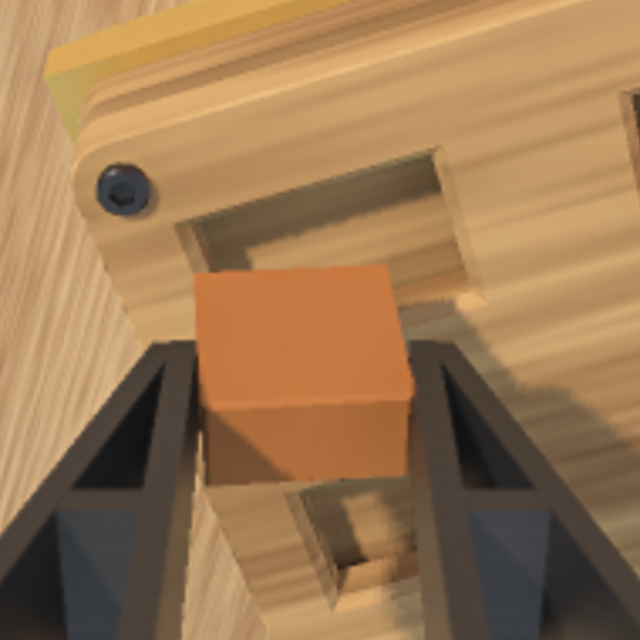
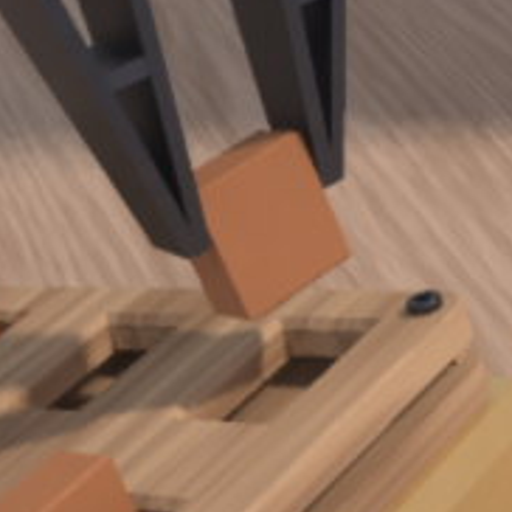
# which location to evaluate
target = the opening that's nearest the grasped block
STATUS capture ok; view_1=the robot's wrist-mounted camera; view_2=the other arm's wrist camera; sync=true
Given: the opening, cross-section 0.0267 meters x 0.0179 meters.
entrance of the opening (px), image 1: (334, 265)
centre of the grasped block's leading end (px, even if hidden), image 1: (289, 307)
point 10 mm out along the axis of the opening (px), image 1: (340, 315)
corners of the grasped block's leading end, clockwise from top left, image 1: (198, 274), (379, 265), (376, 338), (201, 347)
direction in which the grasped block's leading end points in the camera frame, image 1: [-0.09, -0.62, 0.78]
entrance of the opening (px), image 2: (274, 367)
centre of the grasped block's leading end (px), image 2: (284, 287)
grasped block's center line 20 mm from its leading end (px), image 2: (228, 165)
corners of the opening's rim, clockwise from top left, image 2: (176, 412), (280, 320), (370, 323), (267, 418)
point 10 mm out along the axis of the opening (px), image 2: (252, 308)
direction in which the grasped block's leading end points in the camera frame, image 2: [0.37, 0.82, 0.43]
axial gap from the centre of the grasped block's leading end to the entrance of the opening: 11.2 mm
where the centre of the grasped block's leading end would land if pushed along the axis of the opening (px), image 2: (308, 352)
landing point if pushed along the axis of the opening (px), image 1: (285, 250)
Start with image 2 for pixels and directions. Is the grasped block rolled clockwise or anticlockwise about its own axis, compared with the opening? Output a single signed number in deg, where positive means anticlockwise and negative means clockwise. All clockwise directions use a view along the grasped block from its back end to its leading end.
-17.2
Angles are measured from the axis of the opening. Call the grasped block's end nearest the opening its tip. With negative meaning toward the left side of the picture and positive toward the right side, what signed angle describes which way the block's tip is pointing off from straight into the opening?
+4.3°
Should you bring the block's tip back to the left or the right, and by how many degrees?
The left, 4.3°
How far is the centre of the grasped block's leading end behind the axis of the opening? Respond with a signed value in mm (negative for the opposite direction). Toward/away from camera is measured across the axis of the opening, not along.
0.7
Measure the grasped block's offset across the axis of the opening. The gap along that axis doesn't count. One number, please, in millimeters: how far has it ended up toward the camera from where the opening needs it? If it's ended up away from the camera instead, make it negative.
-0.7 mm
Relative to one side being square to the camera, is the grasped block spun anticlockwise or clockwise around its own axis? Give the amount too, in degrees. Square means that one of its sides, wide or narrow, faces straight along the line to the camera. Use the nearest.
anticlockwise, 26.5°
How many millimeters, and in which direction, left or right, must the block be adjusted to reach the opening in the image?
5.6 mm, left
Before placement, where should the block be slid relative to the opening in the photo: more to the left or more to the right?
It should be slid more to the left.
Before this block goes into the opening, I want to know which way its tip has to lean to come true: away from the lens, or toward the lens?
Away from the lens
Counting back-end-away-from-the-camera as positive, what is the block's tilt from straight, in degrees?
2.7 degrees
